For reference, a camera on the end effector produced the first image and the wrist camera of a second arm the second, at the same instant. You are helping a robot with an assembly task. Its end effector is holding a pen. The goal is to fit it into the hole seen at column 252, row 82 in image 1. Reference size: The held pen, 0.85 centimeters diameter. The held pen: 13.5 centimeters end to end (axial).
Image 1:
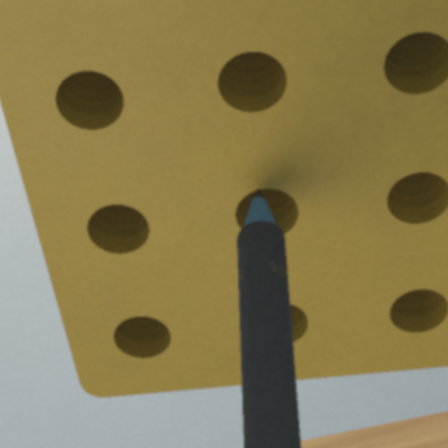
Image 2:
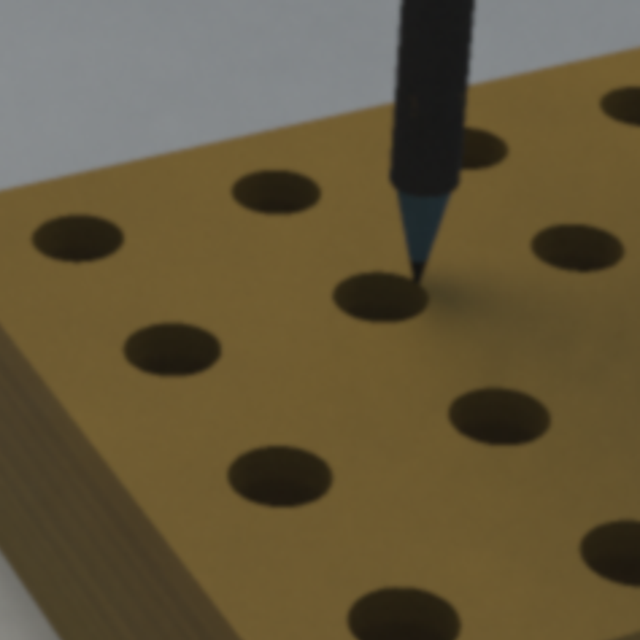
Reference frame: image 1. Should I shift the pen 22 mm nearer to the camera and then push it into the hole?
Yes. It's already straight, so go ahead.
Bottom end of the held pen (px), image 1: [258, 190]
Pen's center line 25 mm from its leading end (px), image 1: [263, 280]
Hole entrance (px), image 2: [577, 247]
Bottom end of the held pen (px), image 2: [416, 281]
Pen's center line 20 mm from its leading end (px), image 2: [427, 136]
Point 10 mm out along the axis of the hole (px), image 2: [585, 177]
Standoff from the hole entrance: 0 mm
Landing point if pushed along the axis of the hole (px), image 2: [416, 282]
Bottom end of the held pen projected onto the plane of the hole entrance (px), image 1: [258, 190]
